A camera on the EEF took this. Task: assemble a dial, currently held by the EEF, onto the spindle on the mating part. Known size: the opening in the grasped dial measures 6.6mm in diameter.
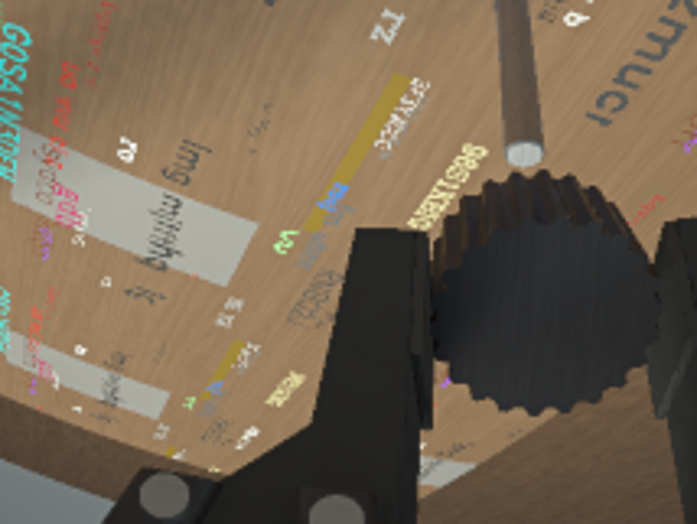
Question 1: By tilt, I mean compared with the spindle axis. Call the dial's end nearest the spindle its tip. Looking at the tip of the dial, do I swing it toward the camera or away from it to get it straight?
Toward

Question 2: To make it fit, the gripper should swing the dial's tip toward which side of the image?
Right

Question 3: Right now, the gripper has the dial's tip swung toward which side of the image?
Left

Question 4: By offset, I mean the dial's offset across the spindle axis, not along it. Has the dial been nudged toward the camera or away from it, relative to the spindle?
Away from it

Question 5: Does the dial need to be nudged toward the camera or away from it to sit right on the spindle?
Toward it
